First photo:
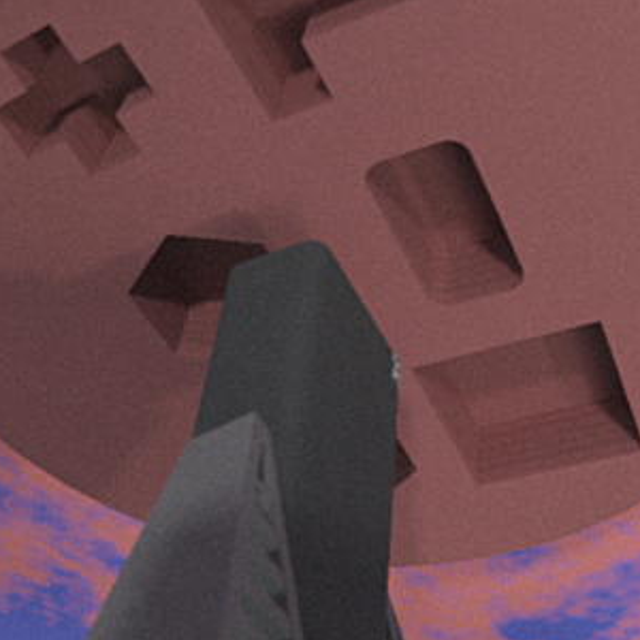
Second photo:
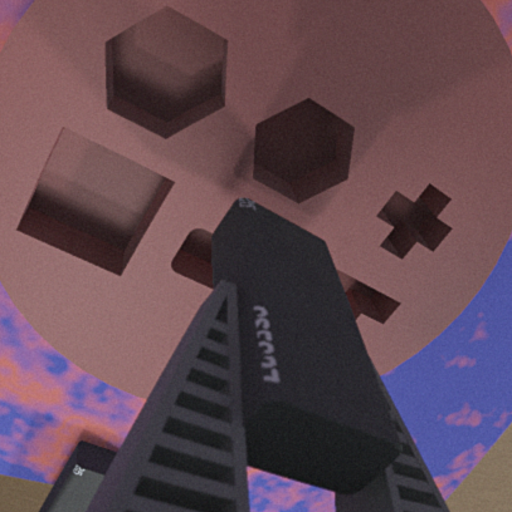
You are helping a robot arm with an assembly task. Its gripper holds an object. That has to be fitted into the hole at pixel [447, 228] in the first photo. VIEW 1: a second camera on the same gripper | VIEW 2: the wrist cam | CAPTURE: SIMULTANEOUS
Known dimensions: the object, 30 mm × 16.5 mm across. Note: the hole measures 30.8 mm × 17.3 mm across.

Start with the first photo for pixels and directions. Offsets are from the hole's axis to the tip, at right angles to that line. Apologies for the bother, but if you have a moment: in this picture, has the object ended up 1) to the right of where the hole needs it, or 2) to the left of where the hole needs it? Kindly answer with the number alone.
2
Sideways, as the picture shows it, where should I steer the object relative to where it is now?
Further right
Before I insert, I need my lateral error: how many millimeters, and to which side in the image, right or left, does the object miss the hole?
18.4 mm, left
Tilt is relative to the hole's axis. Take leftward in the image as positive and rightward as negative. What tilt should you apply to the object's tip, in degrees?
-2°
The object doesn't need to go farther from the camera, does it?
No, it doesn't.
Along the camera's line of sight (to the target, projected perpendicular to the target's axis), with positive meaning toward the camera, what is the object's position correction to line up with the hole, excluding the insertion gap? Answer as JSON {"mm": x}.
{"mm": 9.2}
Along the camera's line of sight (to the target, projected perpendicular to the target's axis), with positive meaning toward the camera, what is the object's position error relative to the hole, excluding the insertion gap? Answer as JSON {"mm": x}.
{"mm": -9.2}
